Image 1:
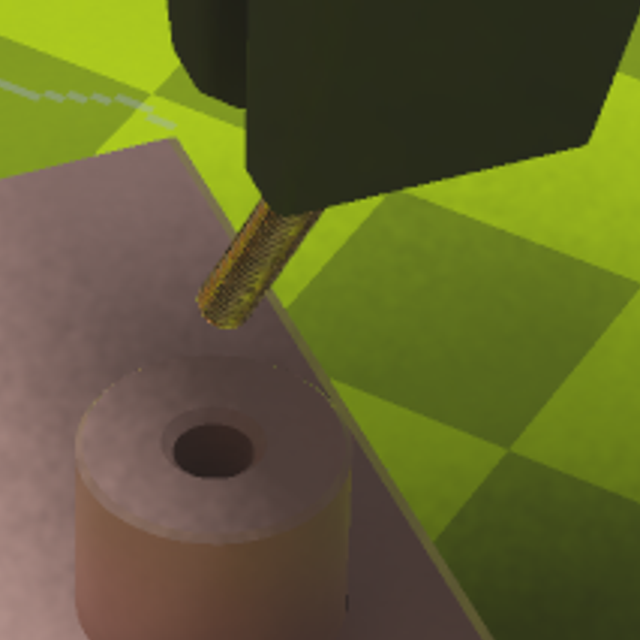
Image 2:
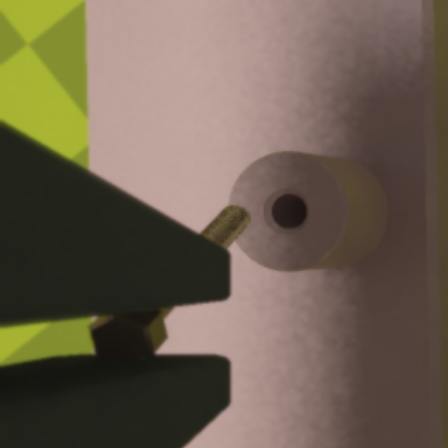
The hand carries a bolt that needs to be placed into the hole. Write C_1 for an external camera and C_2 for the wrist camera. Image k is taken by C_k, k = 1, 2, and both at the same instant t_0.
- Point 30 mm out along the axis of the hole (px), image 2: (100, 205)
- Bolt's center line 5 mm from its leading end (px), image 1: (254, 260)
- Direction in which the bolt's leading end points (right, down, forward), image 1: [-0.33, 0.39, 0.86]
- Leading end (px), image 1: (223, 304)
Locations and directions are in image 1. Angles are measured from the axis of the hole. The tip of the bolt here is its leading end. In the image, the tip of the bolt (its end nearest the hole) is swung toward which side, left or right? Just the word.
left
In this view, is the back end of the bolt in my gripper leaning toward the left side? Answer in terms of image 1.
No
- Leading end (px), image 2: (236, 216)
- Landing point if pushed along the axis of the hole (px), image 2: (287, 217)
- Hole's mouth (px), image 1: (213, 442)
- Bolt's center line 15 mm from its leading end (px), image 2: (176, 281)
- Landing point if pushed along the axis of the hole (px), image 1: (220, 450)
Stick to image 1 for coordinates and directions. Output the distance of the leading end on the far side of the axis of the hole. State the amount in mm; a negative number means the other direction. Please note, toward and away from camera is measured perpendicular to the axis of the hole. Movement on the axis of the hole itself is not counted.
-0.6
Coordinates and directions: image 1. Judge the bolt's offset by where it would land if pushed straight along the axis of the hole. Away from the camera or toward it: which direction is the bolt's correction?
Away from the camera.
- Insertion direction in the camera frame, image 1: [-0.03, 0.71, 0.71]
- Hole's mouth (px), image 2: (286, 211)
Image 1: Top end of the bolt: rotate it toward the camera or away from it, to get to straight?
Away
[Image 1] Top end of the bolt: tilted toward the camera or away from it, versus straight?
Toward
